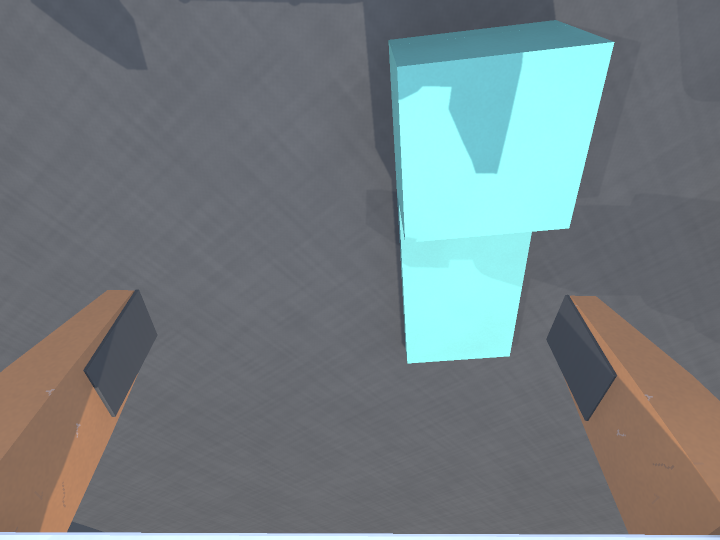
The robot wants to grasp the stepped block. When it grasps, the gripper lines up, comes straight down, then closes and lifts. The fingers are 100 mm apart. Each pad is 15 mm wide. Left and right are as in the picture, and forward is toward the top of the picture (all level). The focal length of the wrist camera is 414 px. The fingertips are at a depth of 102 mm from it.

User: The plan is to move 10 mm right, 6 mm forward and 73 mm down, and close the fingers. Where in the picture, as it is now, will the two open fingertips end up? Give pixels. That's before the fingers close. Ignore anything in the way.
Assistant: (248, 166) and (514, 170)

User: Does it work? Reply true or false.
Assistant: false
